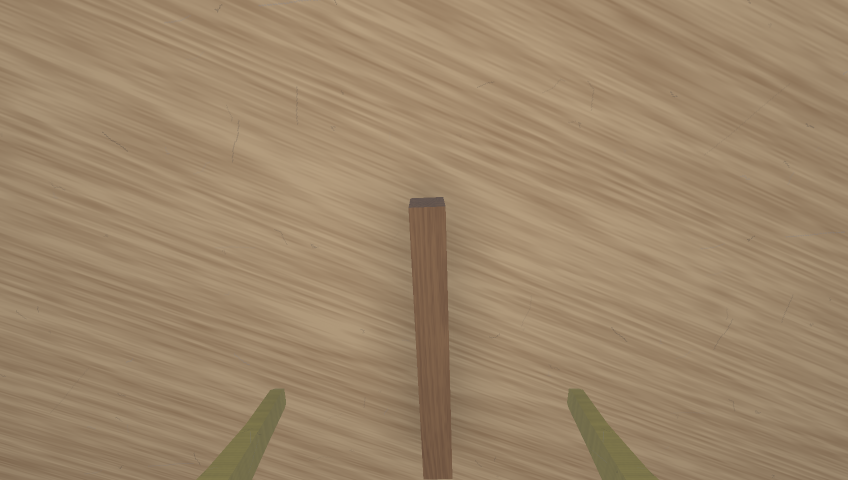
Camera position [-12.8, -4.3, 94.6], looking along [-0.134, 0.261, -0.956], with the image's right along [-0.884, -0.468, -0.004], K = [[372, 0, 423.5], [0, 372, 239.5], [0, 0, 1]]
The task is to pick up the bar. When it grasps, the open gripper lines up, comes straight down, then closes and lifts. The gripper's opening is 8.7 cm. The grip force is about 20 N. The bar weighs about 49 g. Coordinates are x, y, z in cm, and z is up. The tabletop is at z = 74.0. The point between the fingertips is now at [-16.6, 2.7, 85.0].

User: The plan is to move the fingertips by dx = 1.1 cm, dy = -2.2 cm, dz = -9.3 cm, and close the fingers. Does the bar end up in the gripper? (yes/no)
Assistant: yes

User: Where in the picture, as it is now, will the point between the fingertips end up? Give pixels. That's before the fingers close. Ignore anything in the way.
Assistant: [426, 234]
